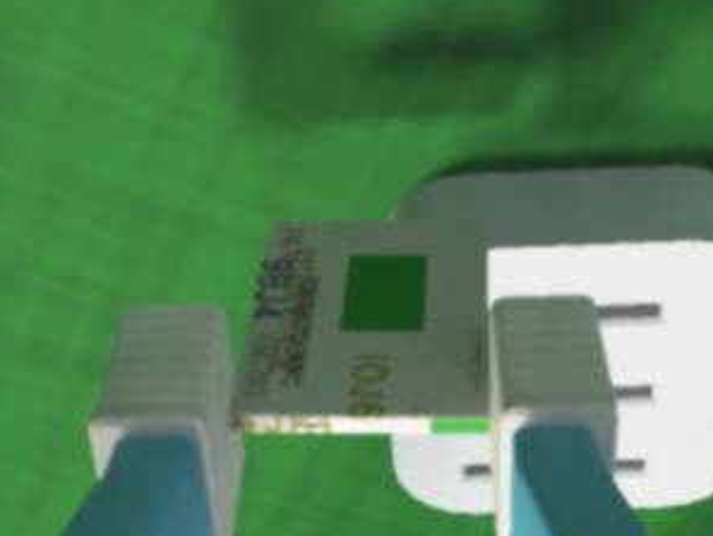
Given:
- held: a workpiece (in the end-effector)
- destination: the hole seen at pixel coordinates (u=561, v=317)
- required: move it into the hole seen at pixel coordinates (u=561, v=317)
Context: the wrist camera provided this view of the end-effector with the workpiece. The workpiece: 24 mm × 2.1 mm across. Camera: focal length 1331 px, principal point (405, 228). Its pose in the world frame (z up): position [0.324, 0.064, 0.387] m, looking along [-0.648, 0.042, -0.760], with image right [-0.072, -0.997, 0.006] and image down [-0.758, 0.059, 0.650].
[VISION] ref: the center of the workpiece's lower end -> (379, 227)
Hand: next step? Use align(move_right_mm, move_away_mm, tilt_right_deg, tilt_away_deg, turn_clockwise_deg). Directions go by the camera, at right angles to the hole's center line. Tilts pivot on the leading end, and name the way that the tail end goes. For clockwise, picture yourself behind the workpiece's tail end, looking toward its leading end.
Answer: align(20.3, 18.4, 2, 6, -1)
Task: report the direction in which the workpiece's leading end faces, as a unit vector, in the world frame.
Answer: [-0.11, -0.04, -0.99]
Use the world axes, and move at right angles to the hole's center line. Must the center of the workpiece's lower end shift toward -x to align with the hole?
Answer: yes
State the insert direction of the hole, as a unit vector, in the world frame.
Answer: [0.00, 0.00, -1.00]
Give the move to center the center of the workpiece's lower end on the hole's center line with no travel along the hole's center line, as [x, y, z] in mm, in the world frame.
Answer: [-18.1, -20.5, 0.0]
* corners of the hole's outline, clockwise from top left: (460, 314), (663, 306), (662, 321), (460, 328)
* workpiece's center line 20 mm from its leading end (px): (367, 342)
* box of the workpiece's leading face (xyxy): [271, 219, 488, 235]
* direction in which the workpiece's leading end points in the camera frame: [0.04, -0.56, 0.82]
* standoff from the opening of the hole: 3 mm
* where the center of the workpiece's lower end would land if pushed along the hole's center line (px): (379, 212)
